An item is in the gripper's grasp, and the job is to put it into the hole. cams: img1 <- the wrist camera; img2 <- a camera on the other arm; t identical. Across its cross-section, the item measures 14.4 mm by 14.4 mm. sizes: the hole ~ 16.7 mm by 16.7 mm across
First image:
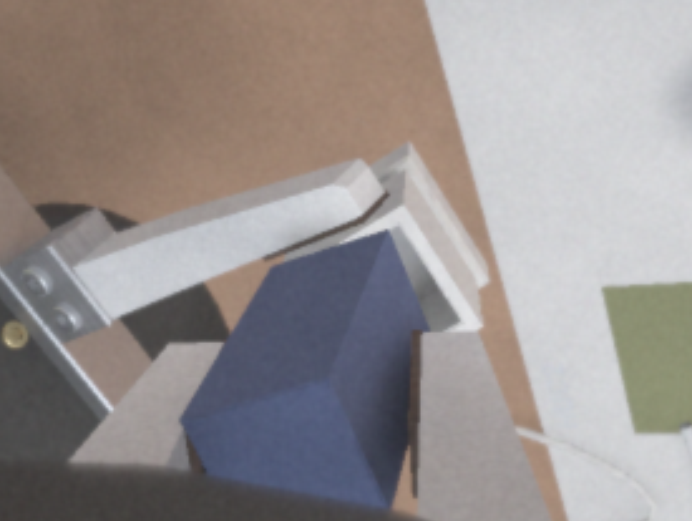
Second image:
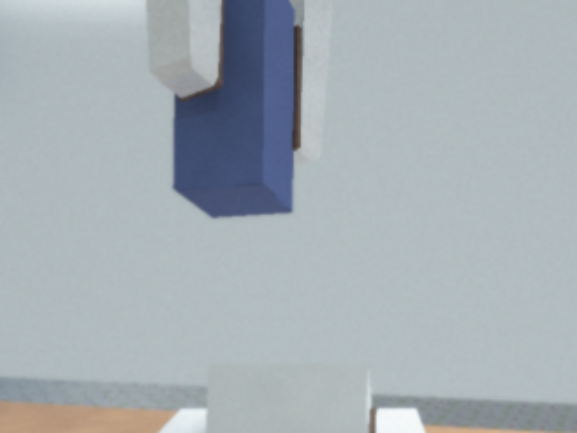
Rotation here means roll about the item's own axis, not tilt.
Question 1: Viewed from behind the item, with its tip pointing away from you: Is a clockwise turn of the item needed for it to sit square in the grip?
Yes
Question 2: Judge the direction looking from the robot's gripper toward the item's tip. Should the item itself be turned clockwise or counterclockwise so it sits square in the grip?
Clockwise
